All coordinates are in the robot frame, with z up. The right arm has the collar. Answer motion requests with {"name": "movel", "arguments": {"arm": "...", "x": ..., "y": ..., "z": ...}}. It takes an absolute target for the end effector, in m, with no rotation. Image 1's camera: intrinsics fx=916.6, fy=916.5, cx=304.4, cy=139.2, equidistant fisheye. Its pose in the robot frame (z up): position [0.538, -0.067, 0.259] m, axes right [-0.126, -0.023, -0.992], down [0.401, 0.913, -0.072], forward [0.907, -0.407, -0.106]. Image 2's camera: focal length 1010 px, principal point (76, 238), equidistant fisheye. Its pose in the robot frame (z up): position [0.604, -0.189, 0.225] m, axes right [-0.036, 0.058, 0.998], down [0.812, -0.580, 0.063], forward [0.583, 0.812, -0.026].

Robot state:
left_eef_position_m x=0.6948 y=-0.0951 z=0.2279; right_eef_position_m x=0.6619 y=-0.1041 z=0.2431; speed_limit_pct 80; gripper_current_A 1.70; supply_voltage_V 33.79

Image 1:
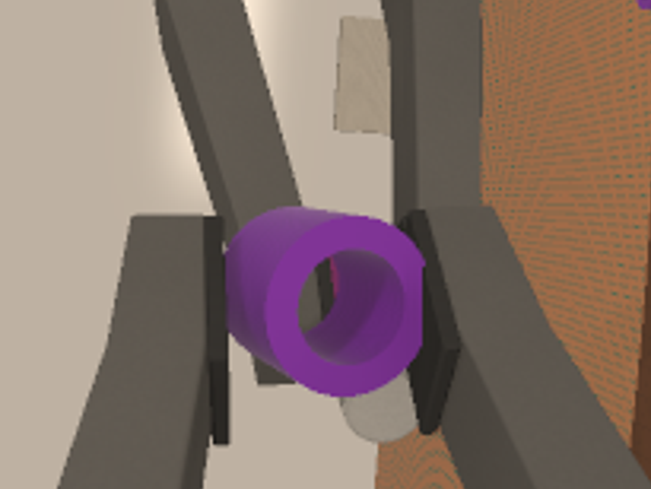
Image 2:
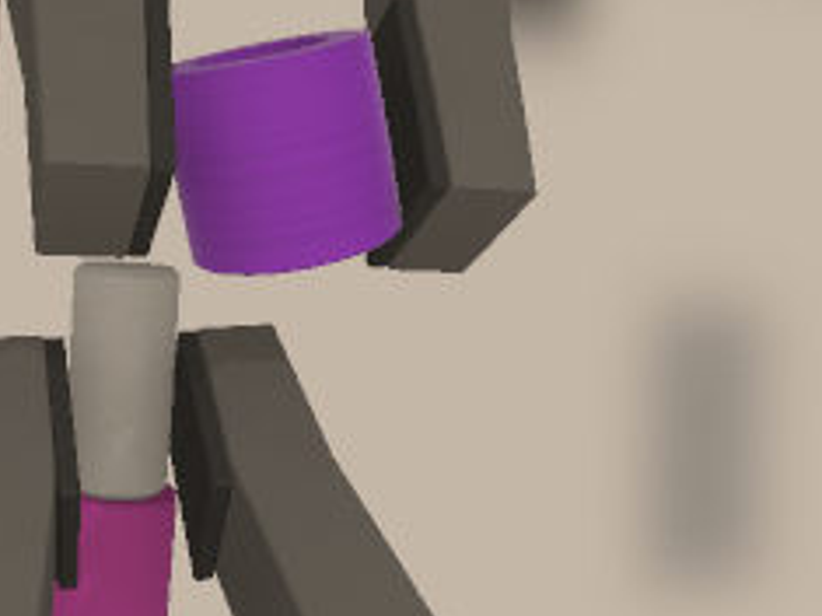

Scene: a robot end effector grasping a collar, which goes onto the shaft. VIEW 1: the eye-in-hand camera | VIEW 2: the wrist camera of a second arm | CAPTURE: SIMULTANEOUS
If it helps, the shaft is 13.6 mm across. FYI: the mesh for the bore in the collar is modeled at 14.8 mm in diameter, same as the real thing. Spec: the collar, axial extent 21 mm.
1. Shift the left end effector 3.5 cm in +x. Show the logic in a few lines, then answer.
Now at x=0.6948 y=-0.0951 z=0.2279
Move by x=0.0350 y=0.0000 z=0.0000
x: 0.6948 + 0.0350 = 0.7298
y: -0.0951 + 0.0000 = -0.0951
z: 0.2279 + 0.0000 = 0.2279
Final answer: {"name": "movel", "arguments": {"arm": "left", "x": 0.7298, "y": -0.0951, "z": 0.2279}}
